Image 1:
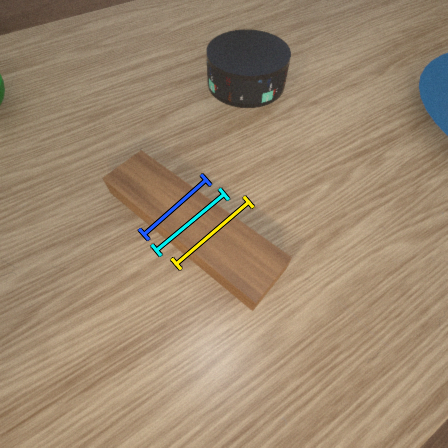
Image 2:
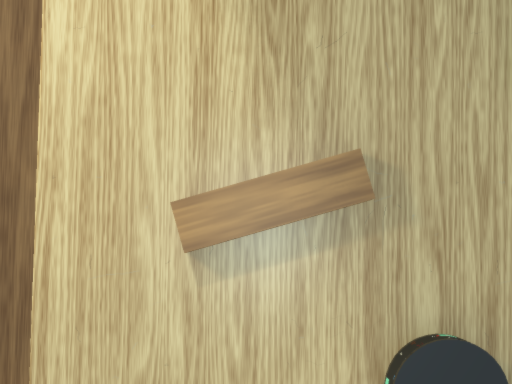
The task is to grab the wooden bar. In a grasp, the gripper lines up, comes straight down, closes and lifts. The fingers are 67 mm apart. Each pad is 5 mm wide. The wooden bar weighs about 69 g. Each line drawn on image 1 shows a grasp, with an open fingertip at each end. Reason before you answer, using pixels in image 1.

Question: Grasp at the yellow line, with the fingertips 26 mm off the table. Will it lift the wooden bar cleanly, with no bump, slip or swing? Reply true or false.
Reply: Open fingertips: (176, 263) and (248, 202)
Way in: clear.
Between the pads: nothing. They close 6 mm short of it.
Answer: false
